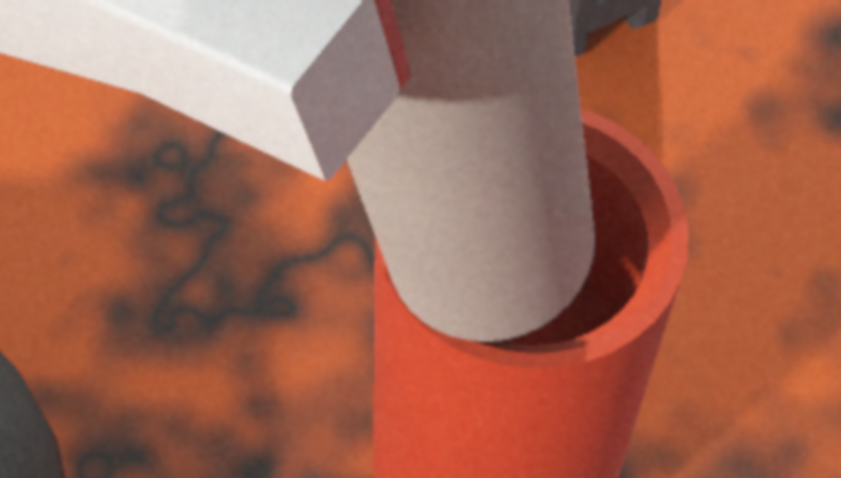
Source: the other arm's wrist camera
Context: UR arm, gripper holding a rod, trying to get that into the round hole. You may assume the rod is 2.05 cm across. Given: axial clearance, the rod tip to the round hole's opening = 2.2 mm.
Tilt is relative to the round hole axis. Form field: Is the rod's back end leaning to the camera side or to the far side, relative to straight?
The back end leans 8° to the camera side.
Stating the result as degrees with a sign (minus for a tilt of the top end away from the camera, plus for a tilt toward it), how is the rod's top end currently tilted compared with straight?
+8°
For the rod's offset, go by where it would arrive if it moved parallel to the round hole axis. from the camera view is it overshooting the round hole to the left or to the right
to the left
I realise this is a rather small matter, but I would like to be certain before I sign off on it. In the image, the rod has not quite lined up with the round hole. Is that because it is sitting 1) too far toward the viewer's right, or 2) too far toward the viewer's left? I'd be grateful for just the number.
2
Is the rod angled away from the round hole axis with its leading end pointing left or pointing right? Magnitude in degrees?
Right, 9 degrees
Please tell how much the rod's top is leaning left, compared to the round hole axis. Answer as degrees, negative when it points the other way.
9
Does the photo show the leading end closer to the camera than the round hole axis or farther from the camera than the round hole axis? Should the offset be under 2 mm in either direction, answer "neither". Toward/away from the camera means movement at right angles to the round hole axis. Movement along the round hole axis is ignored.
Closer
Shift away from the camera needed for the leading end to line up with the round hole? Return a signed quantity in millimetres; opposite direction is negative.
3.7
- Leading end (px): x=490, y=244
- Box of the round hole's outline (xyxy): [412, 129, 651, 334]
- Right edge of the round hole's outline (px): x=651, y=245
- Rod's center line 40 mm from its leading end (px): x=436, y=21
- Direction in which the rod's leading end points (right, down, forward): [0.17, 0.27, 0.95]
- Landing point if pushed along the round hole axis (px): x=488, y=255
